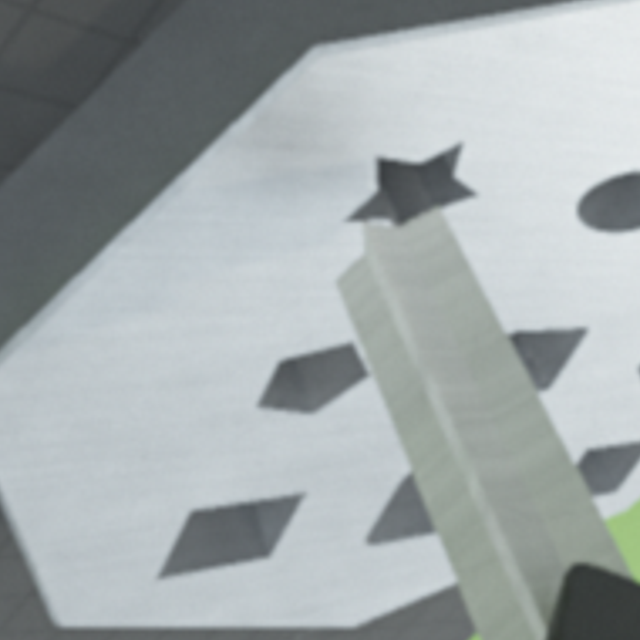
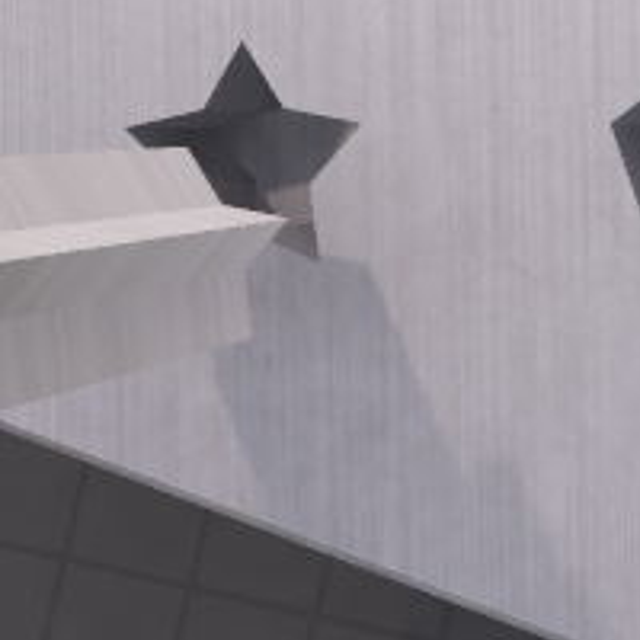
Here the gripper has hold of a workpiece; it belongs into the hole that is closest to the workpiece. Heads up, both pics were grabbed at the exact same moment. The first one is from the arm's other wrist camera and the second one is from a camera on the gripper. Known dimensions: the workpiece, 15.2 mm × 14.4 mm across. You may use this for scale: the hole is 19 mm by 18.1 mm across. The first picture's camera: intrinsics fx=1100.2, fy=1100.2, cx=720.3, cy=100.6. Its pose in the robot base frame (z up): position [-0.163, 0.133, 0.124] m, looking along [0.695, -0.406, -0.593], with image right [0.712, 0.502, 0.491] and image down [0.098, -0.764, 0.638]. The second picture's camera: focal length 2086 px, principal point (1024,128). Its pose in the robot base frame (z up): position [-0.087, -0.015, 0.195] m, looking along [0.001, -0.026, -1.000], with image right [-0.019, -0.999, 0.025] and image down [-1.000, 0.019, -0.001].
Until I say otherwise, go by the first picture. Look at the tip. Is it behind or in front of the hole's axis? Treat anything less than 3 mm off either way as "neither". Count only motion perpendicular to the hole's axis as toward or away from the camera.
in front
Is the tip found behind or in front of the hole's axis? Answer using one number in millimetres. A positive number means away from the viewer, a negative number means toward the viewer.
-4.2
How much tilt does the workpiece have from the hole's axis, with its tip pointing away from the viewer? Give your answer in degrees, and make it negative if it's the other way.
3
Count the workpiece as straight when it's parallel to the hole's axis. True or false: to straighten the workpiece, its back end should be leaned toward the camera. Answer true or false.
false
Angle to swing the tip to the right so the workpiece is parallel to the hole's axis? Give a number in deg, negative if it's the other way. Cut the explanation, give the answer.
1
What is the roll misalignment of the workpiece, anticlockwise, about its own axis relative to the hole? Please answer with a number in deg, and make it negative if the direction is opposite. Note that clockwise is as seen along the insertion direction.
0
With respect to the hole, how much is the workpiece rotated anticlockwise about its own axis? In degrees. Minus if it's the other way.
0
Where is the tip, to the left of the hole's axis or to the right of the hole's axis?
left
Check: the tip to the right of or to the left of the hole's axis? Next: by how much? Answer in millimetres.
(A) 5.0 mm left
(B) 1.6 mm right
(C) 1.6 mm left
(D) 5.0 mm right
A
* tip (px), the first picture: (396,248)
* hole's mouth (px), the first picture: (415,192)
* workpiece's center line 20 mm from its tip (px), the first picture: (454,371)
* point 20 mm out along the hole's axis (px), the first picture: (468,305)
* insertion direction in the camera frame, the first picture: [-0.49, -0.64, 0.59]
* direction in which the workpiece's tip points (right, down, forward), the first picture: [-0.50, -0.60, 0.62]
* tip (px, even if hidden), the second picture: (193,252)
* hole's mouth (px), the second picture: (244,163)
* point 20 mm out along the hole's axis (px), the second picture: (146,168)
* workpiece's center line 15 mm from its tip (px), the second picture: (101,268)
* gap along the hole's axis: 10.7 mm
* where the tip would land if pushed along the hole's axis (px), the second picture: (242,244)
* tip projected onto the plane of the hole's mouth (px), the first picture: (370,188)
